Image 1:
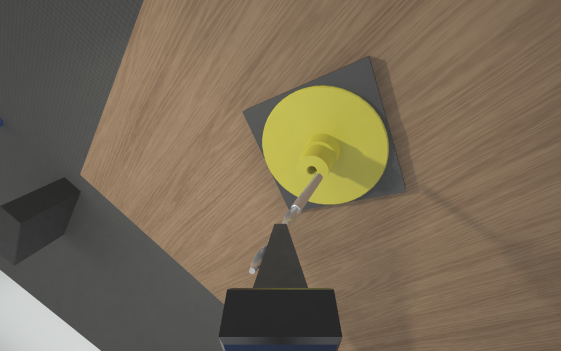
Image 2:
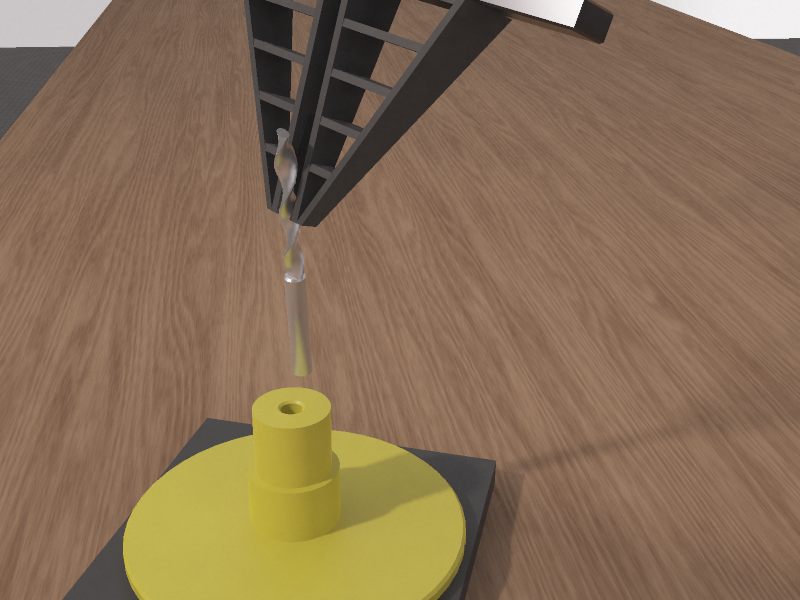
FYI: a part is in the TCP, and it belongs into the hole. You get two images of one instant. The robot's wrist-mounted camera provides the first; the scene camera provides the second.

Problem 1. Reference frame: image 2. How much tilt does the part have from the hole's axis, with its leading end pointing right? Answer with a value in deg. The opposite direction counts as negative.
2.2
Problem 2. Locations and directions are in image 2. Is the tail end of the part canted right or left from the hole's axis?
left
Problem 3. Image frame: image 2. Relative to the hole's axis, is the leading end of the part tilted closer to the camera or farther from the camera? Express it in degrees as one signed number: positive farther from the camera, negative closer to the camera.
11.3
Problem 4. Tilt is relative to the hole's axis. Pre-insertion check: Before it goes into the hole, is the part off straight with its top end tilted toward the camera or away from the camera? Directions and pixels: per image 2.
Its top end is tilted 11.3° toward the camera.
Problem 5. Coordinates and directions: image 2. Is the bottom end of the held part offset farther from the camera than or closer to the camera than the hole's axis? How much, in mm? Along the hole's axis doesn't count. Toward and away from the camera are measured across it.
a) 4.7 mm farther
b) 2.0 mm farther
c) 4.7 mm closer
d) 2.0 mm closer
a
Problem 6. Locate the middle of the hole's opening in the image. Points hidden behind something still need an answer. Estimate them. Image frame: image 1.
(311, 170)
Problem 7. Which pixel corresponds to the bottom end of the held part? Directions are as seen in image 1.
(318, 176)
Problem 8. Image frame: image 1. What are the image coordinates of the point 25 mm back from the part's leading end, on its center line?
(299, 204)
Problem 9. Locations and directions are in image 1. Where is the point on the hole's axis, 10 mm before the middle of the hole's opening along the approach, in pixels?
(307, 179)
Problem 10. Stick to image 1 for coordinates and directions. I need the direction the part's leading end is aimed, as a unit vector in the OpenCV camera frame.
[0.48, -0.52, 0.70]
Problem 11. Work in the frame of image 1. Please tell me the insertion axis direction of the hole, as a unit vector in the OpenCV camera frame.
[0.33, -0.46, 0.82]
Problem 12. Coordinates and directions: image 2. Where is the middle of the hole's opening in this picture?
(291, 407)
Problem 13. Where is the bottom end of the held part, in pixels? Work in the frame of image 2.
(302, 371)
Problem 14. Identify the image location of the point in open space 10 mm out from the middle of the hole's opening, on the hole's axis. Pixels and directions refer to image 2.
(290, 371)
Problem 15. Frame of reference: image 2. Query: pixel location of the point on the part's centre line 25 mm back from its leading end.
(295, 289)
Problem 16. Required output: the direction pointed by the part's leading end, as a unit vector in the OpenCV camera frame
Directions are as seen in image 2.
[0.00, 0.80, 0.60]
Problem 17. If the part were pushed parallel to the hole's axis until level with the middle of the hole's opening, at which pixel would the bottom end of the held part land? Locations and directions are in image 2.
(303, 396)
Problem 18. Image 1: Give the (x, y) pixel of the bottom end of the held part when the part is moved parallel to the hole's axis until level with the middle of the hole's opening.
(321, 170)
